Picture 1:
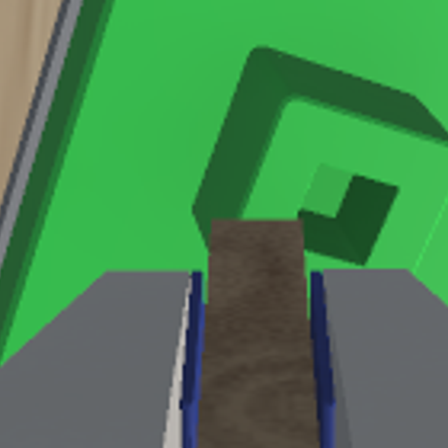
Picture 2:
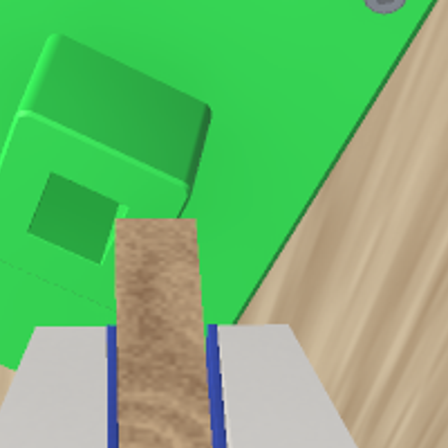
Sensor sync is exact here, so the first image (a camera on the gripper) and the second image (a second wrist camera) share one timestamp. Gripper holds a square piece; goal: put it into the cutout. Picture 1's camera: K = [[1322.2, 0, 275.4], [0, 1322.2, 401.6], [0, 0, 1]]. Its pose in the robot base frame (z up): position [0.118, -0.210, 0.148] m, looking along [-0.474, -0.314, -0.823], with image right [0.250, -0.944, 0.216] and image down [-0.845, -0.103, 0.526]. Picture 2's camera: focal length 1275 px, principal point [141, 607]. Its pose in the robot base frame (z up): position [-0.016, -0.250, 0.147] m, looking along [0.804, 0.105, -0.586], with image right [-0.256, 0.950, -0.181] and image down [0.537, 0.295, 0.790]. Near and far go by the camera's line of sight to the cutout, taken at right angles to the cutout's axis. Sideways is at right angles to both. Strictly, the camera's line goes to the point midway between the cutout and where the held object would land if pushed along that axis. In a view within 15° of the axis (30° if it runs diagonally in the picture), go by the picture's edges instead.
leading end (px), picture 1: [256, 258]
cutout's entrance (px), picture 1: [342, 216]
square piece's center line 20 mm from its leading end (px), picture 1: [257, 366]
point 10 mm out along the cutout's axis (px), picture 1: [370, 261]
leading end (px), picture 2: [154, 249]
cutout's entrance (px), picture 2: [76, 220]
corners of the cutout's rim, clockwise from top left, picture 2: [51, 172], [127, 207], [99, 265], [27, 233]
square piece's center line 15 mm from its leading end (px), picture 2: [158, 349]
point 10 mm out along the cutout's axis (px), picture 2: [56, 279]
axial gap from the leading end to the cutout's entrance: 4.7 mm
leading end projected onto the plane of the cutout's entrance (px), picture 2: [162, 221]
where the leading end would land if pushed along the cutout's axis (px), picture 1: [246, 237]
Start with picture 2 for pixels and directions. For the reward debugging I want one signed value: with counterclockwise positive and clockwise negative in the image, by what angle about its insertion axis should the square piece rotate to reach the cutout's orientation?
-21°
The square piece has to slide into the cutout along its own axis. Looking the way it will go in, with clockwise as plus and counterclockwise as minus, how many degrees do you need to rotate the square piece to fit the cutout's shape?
+21°
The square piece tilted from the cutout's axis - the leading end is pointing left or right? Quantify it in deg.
12 deg left
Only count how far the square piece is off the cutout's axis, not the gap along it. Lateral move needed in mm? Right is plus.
-8.8 mm
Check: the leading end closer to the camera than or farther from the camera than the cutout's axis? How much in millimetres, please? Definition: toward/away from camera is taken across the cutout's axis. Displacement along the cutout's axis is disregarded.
3.6 mm closer
